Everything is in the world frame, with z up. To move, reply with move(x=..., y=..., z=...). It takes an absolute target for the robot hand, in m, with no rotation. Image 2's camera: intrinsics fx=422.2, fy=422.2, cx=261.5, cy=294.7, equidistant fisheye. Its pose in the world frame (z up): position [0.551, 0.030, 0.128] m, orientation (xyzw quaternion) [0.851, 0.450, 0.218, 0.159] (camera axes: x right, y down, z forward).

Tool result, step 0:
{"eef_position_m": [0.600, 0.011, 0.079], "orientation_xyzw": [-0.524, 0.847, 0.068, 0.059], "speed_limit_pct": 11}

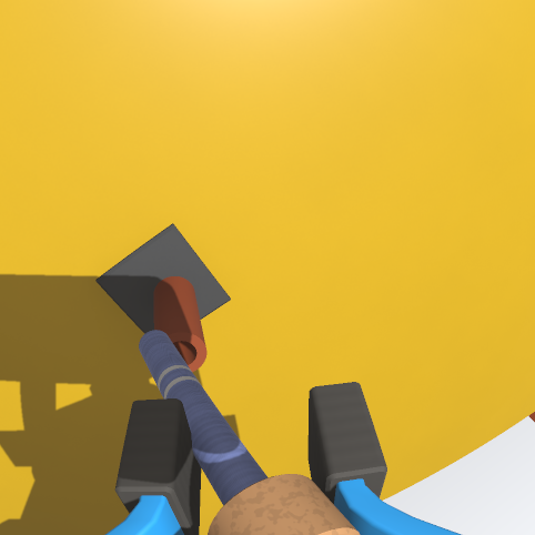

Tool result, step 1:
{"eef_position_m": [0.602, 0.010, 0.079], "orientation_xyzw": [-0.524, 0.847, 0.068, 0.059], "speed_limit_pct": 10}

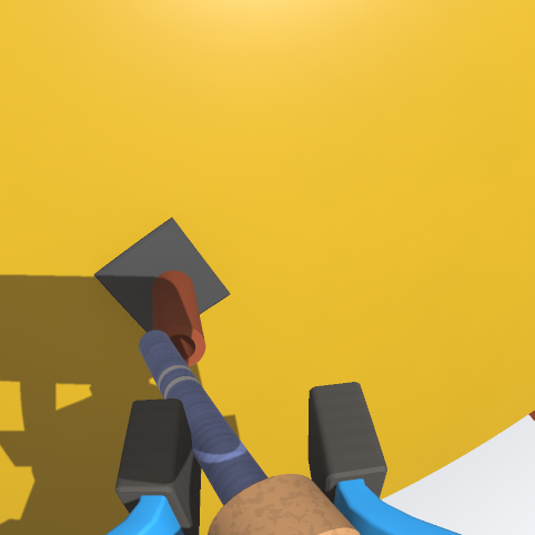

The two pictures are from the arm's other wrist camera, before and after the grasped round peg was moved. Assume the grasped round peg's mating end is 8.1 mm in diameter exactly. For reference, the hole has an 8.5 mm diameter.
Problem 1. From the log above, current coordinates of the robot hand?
[0.602, 0.010, 0.079]
